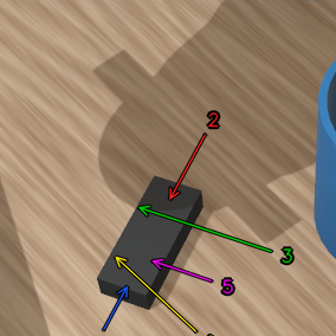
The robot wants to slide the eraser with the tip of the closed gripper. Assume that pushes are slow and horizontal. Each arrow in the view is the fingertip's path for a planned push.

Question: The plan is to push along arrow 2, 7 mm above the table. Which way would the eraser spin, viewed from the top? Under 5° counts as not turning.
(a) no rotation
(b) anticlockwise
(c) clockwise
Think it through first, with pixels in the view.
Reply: The push goes from [205, 134] to [170, 198].
In the view, it goes mostly down.
The center of mass is at [151, 241].
The push's line passes through the center of mass.
Pushing down, through the center of mass, slides it with almost no turn.
Answer: a
